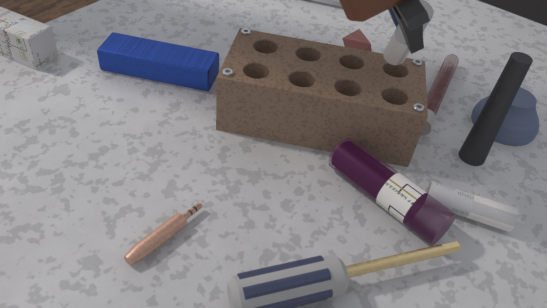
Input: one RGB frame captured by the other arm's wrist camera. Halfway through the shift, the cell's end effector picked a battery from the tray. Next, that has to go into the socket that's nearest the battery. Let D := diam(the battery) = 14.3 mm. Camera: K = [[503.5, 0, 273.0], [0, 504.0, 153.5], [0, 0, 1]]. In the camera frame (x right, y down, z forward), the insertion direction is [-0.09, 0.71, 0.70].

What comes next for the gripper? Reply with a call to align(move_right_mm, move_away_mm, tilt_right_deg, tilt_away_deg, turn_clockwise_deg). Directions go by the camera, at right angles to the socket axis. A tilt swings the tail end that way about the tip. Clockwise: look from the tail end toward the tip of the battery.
align(3.4, 0.4, -8, 28, 0)
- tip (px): (394, 55)
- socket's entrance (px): (395, 69)
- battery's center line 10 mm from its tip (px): (398, 47)
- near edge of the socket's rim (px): (393, 76)
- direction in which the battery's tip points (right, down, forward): [-0.06, 0.29, 0.95]
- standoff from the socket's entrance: 10.0 mm
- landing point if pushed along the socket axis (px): (390, 68)
